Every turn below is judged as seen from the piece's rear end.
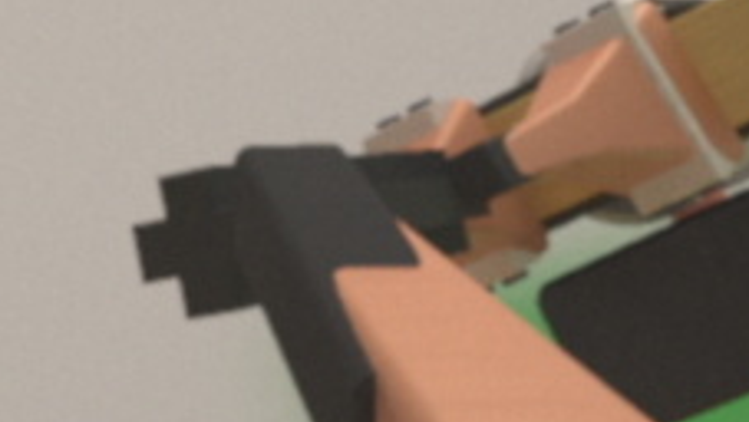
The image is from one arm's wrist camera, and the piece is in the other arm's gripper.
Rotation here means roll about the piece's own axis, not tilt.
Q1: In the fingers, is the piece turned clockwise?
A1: No
